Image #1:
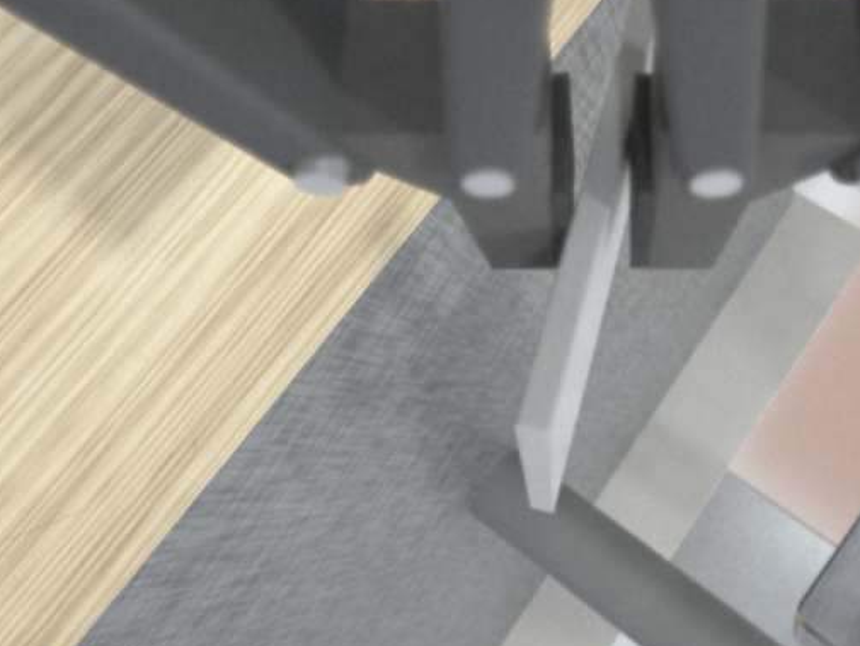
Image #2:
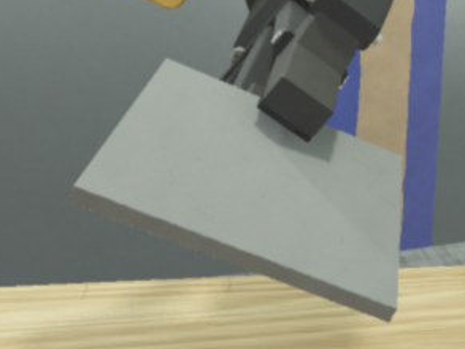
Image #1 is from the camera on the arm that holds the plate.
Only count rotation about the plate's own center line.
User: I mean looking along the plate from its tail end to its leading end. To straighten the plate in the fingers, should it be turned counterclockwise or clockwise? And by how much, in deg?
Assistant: 13° counterclockwise
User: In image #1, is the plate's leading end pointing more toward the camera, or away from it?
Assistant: away
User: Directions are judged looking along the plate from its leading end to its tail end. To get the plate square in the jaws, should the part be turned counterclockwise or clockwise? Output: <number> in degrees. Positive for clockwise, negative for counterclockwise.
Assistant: 13
